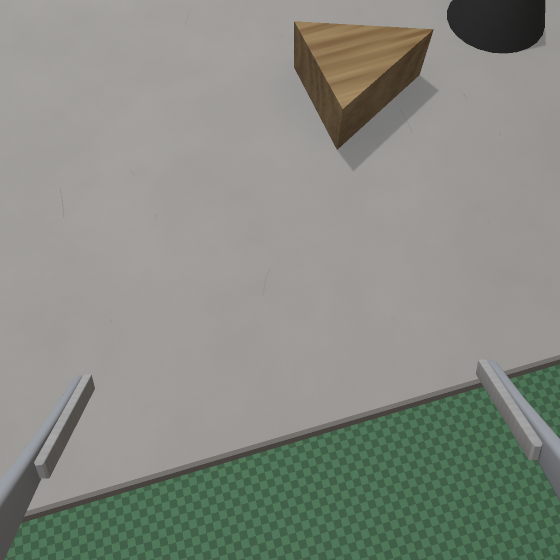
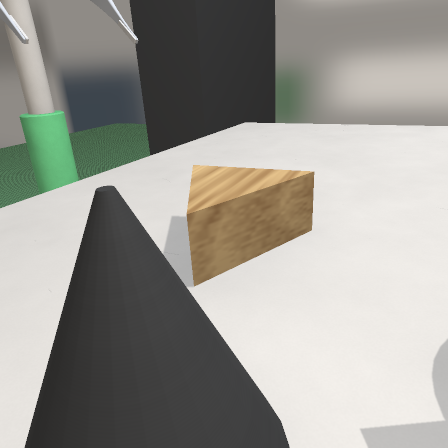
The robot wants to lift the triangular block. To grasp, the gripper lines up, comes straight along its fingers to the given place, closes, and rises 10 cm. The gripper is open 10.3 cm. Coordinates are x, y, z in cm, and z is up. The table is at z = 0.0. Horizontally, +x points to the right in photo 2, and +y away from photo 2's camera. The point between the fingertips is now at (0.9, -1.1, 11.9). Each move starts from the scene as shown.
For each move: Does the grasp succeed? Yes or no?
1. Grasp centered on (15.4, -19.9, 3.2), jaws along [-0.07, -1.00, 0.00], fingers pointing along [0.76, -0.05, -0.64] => No
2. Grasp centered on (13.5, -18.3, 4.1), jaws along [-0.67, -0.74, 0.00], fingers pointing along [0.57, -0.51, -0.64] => No
